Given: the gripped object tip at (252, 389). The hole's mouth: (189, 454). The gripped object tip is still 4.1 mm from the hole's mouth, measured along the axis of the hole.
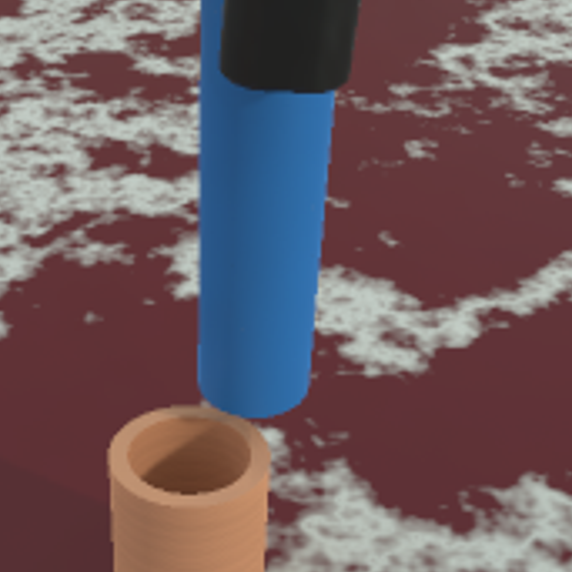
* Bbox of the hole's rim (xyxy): [127, 416, 250, 494]
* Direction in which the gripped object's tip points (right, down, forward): [0.01, 0.71, 0.70]
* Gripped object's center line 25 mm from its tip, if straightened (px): (258, 273)
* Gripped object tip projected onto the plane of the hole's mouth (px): (252, 406)

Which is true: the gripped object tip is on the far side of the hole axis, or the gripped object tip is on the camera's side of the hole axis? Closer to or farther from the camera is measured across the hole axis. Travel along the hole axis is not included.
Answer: Far side

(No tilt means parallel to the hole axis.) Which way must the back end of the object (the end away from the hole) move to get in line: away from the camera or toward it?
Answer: Away from the camera

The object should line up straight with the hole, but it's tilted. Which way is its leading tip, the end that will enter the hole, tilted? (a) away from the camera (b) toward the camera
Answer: a
